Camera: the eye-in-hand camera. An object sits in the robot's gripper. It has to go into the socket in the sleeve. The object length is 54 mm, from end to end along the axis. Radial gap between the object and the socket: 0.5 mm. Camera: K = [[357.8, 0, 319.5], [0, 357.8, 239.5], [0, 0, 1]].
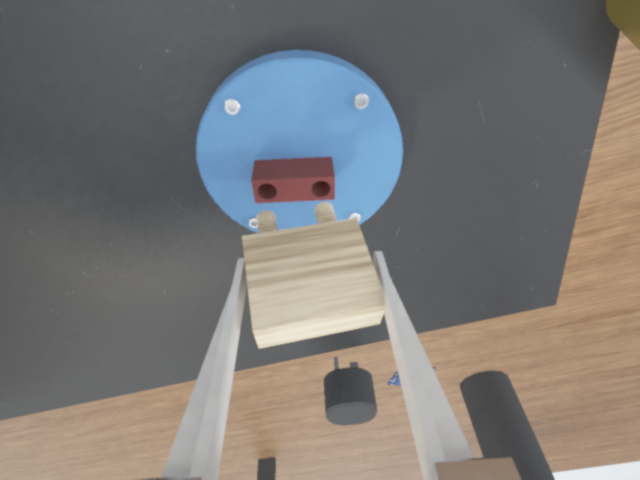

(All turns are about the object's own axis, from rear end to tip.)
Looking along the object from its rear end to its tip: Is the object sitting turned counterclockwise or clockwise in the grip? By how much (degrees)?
Clockwise, 2°
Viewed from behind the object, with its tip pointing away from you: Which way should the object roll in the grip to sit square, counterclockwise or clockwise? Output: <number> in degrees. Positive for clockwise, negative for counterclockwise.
-2
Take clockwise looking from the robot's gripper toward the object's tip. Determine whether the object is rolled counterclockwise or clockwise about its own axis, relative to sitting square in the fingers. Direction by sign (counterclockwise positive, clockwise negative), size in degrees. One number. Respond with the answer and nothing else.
-2
